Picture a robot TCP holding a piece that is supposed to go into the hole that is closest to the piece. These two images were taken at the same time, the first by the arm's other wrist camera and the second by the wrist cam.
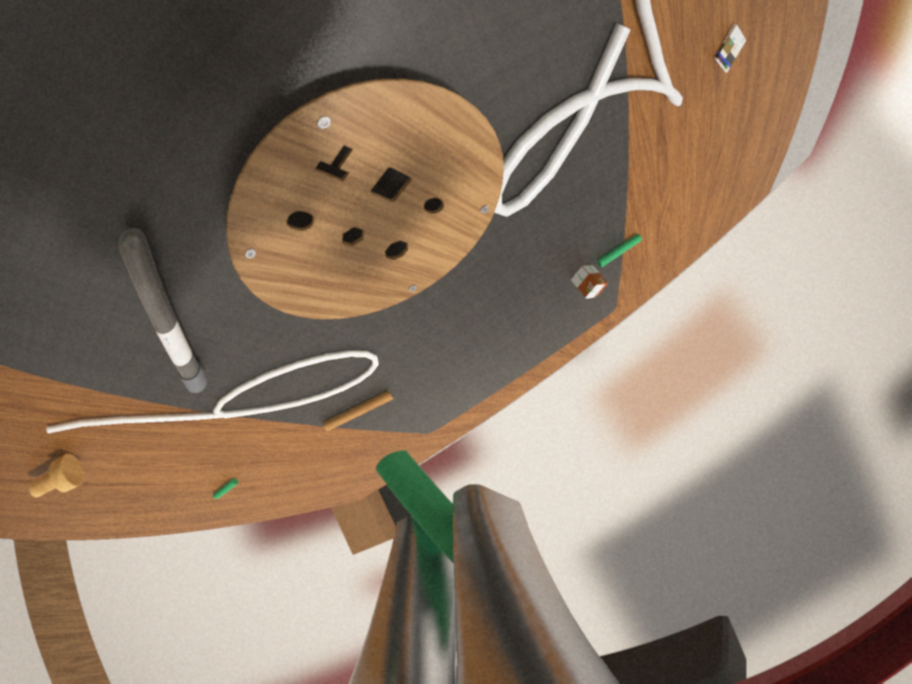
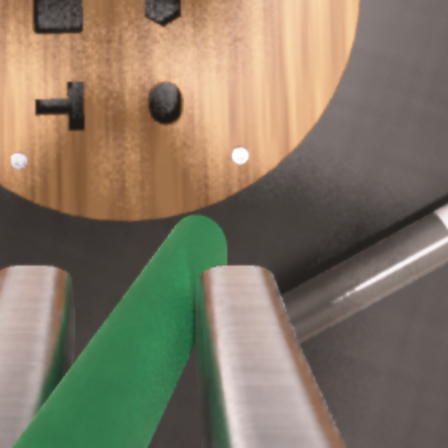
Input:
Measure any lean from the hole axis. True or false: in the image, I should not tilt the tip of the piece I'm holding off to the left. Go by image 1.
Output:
True

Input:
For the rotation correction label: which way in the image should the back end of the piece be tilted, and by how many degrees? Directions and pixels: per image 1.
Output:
Left, 13°

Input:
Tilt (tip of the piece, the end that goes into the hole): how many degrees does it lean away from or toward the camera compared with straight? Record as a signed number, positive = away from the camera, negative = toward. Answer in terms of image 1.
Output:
13°
